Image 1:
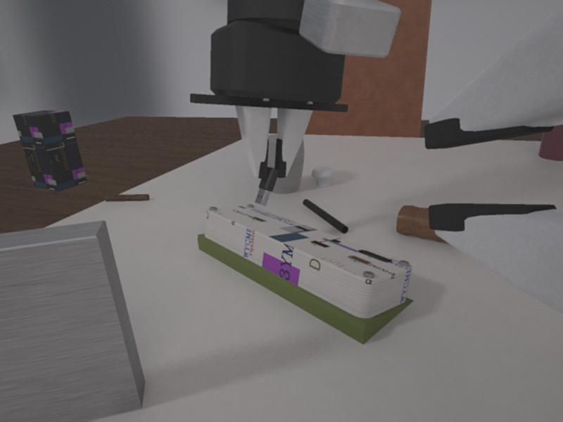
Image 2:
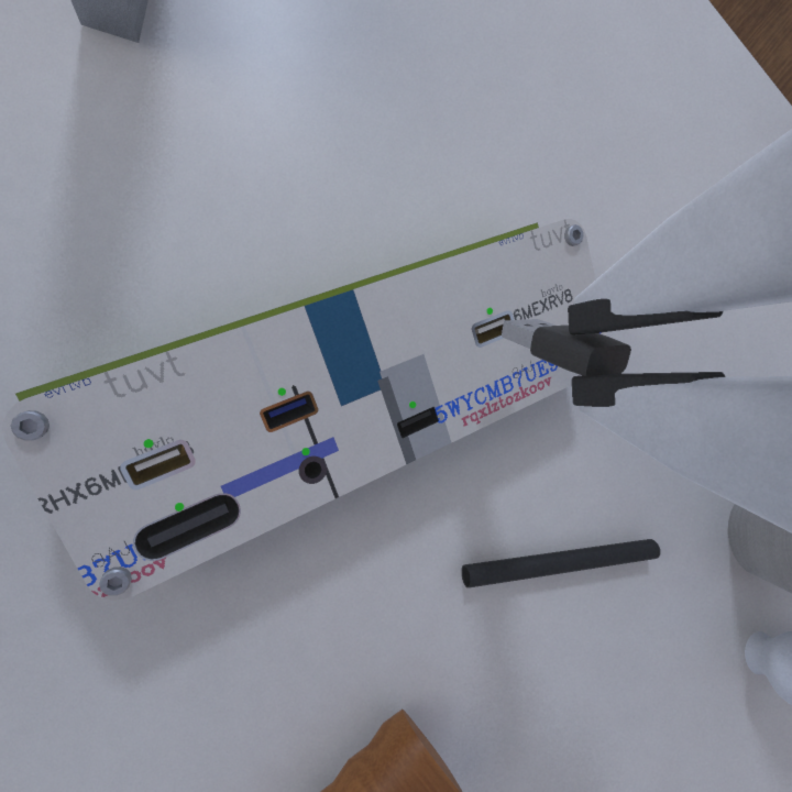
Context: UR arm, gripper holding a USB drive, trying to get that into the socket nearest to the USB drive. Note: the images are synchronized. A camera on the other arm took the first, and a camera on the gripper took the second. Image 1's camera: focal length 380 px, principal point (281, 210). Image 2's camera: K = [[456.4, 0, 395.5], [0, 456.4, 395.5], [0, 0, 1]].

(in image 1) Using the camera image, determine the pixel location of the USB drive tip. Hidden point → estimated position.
(260, 204)
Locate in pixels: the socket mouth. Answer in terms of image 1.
(258, 219)
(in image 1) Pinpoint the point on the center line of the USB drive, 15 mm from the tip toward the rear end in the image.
(266, 186)
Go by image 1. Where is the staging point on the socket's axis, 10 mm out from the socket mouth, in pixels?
(259, 206)
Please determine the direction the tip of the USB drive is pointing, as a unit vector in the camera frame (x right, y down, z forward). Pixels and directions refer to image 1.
[-0.33, 0.94, 0.00]
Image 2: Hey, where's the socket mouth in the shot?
(494, 328)
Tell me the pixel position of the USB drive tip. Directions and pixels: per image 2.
(519, 327)
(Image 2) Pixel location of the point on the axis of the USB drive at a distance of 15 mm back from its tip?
(560, 343)
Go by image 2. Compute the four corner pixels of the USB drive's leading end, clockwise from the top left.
(503, 320), (537, 318), (534, 334), (500, 337)
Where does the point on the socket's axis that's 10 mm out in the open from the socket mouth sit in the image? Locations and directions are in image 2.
(514, 327)
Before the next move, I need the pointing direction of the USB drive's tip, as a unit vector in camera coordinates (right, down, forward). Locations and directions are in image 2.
[-0.45, -0.37, 0.81]
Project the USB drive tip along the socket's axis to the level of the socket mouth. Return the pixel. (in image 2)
(494, 328)
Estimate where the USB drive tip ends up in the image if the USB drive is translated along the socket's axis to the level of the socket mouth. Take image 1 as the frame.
(258, 219)
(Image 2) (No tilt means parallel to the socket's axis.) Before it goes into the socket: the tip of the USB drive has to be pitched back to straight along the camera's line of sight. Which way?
Away from the lens
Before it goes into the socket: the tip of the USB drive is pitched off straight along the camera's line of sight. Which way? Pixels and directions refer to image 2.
Toward the lens
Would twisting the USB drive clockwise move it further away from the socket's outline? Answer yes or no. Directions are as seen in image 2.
Yes
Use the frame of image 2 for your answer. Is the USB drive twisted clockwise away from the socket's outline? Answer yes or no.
Yes
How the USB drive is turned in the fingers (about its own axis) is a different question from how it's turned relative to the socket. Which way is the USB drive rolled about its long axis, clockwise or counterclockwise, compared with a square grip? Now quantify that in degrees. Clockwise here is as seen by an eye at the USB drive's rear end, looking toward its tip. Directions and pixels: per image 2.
1° counterclockwise
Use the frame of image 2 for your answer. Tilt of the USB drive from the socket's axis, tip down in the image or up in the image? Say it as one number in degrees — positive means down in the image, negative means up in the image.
-16
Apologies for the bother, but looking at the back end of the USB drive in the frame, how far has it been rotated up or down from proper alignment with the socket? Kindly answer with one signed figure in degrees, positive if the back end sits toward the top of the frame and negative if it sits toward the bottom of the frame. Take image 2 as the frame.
-16°
